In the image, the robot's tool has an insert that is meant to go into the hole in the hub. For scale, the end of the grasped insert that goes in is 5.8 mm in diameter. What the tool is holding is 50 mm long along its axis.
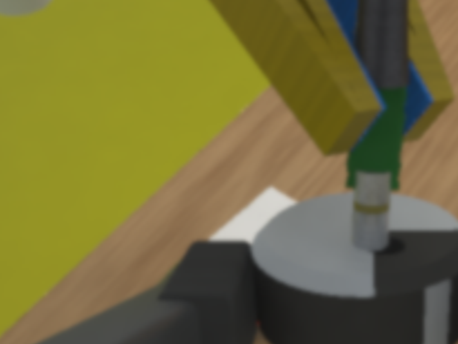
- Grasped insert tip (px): (369, 243)
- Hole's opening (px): (384, 245)
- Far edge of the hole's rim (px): (384, 236)
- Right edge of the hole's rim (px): (405, 245)
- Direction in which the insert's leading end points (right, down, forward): [-0.04, 0.91, 0.41]

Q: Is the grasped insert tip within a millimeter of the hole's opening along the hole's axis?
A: Yes
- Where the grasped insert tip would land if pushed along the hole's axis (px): (369, 246)

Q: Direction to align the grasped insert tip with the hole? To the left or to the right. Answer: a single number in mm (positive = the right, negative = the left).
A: 2.5

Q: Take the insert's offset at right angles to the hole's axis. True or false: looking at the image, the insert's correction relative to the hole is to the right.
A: True

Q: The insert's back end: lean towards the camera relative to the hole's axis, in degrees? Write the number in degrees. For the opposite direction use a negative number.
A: -2
